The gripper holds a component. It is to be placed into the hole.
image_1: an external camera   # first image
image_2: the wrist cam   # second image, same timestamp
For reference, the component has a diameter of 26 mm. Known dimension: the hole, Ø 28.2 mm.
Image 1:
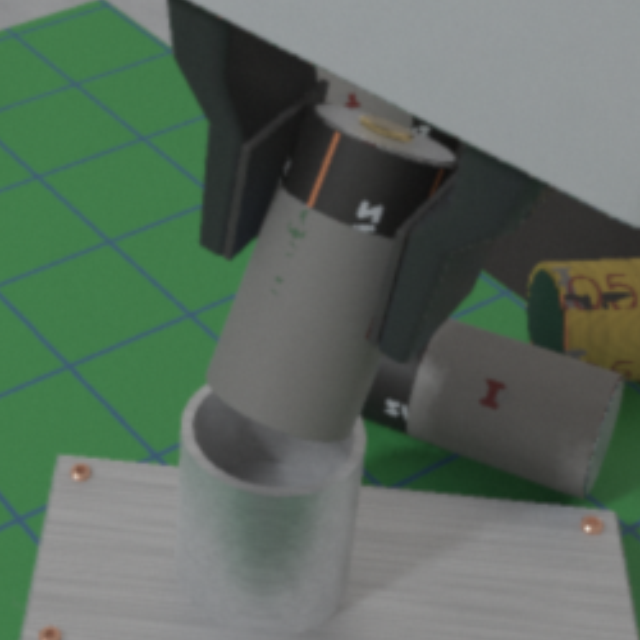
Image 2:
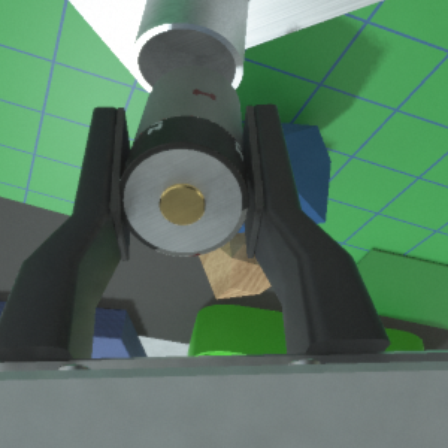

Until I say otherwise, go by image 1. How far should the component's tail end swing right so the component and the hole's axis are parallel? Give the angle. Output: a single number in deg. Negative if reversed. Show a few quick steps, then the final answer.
Tip at (277, 404)
50 mm back along its center line: (385, 132)
If it were straight, that would be at (298, 158)
The difference has a component of 86.9 px right
At about 6.45 px/mm, that's 86.9 / 6.45 = 13.5 mm
Its tail end leans asin(13.5 / 50) = 16° that way, so its tip points left
=> -16
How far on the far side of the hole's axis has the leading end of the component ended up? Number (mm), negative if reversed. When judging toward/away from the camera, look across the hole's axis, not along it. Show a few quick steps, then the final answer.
Image 1: tip at (277, 404), hole at (273, 429)
Image 2: tip at (193, 110), hole at (186, 67)
Let g be the gap along the axis, d the offset away from image 1's camera, and s the offset to the right in image 1
s ≈ 0.4 mm
In image 1 it looks 4.3 mm out along the axis: 0.74 g + 0.68 d = 4.3
In image 2 it looks 11.2 mm out along the axis: 0.69 g - 0.57 d - 0.44 s = 11.2
Solving: g = 11.4 mm, d = -6.1 mm
=> -6.1
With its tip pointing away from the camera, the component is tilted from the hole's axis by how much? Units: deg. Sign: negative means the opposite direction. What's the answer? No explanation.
-21
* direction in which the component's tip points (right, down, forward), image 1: [-0.31, 0.92, 0.23]
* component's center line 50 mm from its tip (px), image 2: (182, 202)
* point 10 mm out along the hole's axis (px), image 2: (181, 92)
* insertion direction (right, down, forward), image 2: [0.12, -0.74, 0.66]
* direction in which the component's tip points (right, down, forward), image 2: [0.04, -0.38, 0.92]
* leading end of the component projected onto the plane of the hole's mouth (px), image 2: (198, 81)
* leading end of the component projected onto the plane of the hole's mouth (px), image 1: (273, 454)
